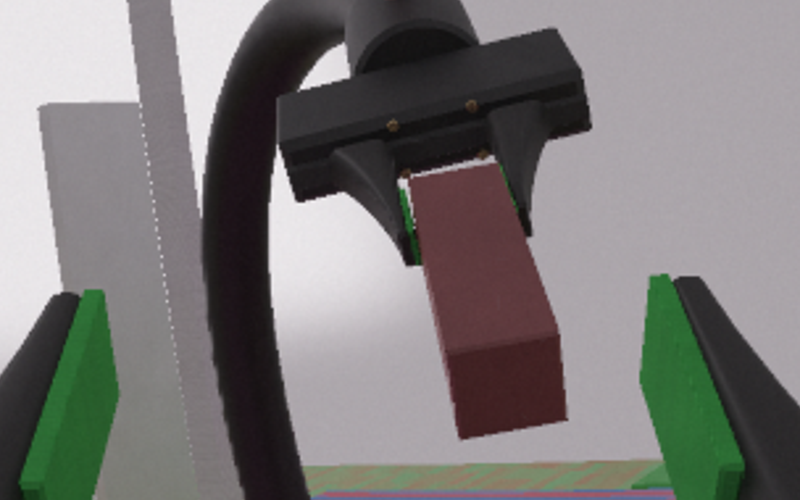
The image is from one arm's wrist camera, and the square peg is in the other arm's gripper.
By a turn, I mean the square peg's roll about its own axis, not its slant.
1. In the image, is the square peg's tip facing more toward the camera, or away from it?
toward
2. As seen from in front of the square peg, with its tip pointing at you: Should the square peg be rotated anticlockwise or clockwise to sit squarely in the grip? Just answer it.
anticlockwise
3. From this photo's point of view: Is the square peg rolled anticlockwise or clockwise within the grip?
clockwise
